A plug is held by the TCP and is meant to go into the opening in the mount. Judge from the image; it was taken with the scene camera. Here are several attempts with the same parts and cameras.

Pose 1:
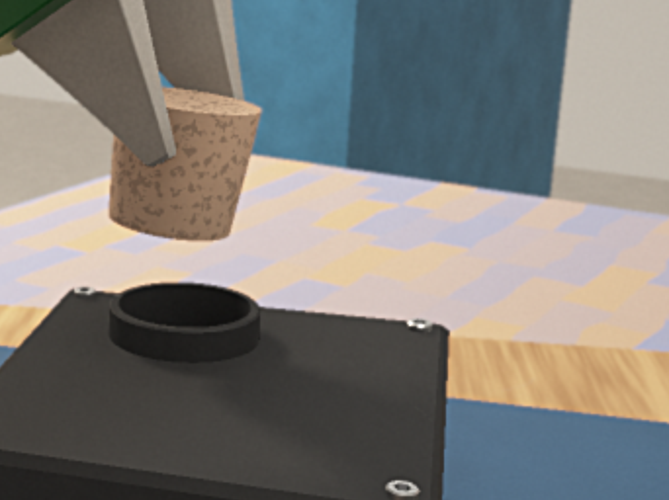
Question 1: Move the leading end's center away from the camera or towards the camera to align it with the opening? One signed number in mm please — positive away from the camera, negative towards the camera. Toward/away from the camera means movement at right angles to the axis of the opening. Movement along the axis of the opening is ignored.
0
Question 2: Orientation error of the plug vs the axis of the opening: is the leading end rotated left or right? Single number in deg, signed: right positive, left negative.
-8
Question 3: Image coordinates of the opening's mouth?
(184, 304)

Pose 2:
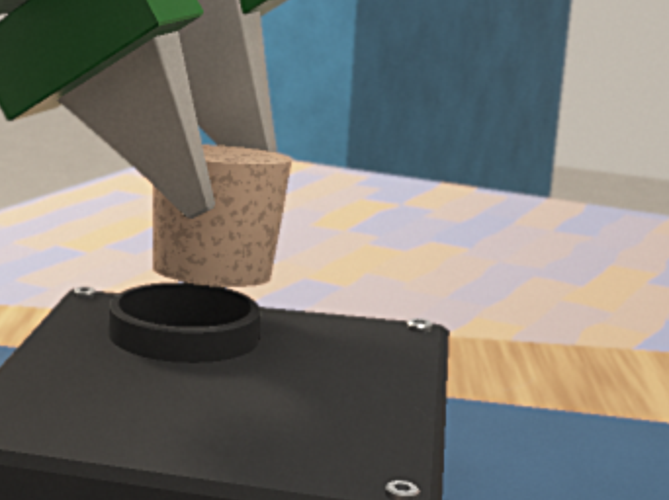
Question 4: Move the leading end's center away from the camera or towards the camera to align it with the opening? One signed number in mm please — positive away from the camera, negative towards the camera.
-10
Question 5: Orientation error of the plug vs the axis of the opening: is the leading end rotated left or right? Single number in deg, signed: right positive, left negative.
-3
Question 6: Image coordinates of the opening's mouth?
(184, 304)

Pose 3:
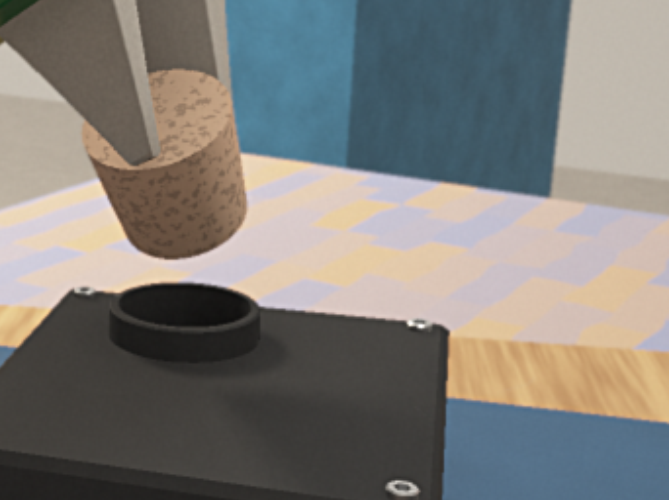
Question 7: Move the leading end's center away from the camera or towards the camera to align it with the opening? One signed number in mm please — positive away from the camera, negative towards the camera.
3
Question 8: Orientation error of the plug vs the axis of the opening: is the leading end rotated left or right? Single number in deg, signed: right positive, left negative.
14
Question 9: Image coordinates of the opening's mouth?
(184, 304)

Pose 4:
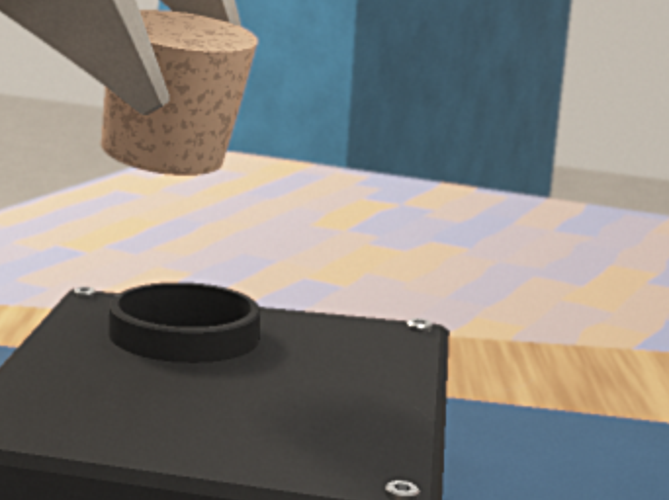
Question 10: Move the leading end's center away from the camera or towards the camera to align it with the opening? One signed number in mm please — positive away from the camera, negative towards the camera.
-2
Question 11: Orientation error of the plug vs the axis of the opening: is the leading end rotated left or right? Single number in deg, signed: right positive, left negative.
-8
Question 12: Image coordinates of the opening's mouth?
(184, 304)

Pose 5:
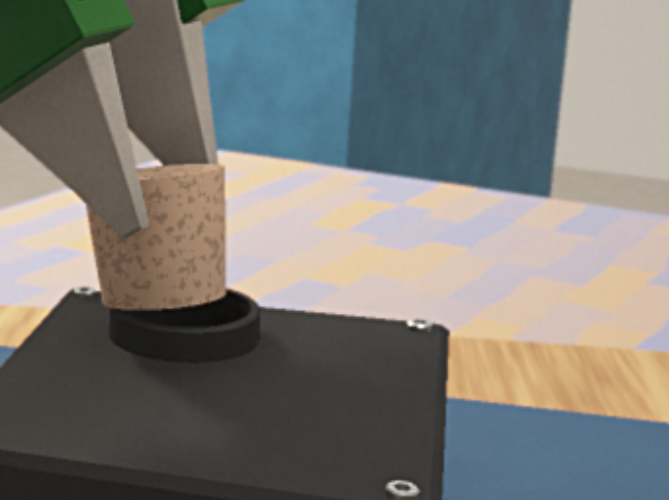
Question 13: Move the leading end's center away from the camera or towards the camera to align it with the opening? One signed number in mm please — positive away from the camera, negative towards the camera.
4
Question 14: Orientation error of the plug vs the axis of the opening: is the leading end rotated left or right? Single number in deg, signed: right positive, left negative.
6
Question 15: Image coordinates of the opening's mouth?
(184, 304)

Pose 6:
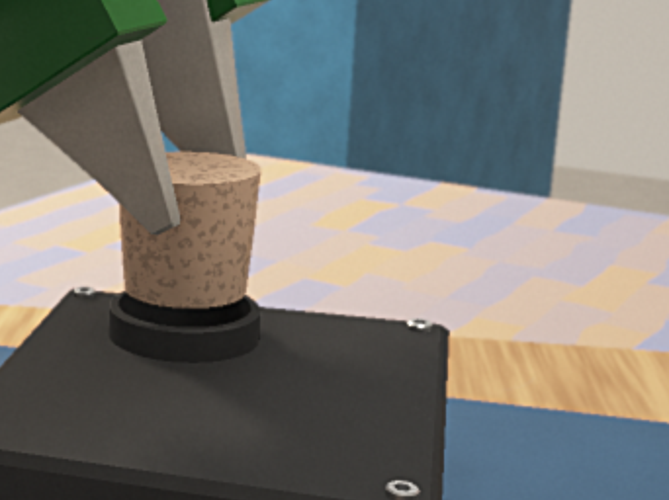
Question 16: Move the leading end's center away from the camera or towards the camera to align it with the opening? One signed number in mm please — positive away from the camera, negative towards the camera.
0
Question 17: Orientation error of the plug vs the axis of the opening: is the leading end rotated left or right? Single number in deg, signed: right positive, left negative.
0
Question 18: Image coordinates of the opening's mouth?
(184, 304)

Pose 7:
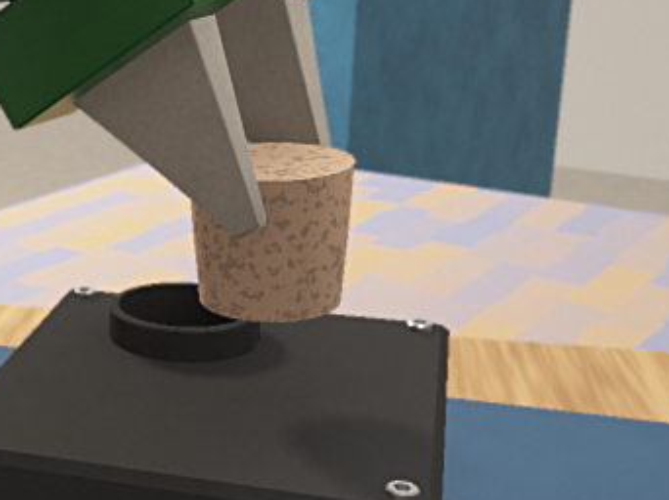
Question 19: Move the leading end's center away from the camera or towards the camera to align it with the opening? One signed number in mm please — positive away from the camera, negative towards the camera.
26
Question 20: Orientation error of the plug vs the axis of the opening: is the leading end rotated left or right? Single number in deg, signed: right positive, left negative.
2
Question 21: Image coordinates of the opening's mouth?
(184, 304)

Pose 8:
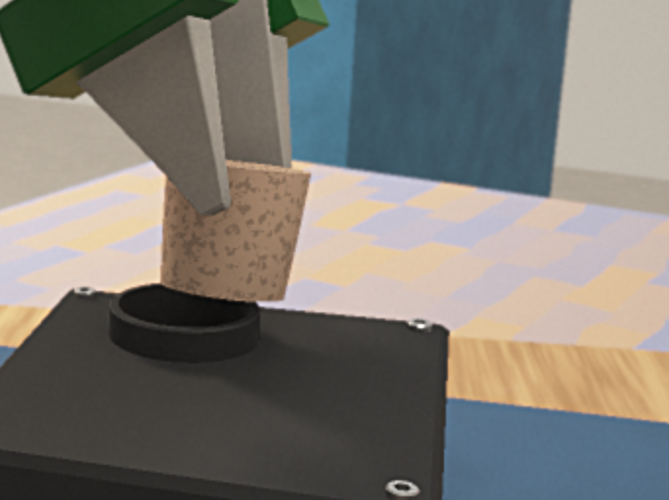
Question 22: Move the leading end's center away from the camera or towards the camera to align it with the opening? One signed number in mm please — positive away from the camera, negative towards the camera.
3
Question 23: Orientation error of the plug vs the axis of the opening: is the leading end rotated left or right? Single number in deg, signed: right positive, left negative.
-5
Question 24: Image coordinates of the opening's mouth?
(184, 304)
